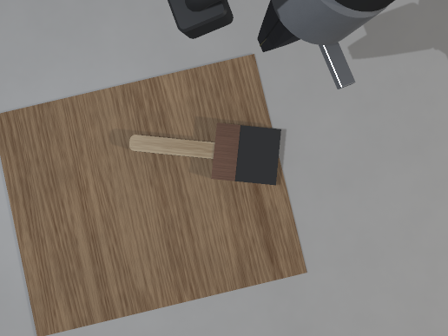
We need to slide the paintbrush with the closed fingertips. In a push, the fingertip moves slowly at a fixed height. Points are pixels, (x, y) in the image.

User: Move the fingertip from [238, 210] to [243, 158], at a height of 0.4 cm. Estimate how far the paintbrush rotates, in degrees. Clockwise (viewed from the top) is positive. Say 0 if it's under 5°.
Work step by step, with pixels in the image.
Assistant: In the image, it goes mostly up.
The center of mass is at [221, 151].
The push's line passes right of the center of mass.
Pushing up, right of the center of mass, turns it counterclockwise.
Answer: -20
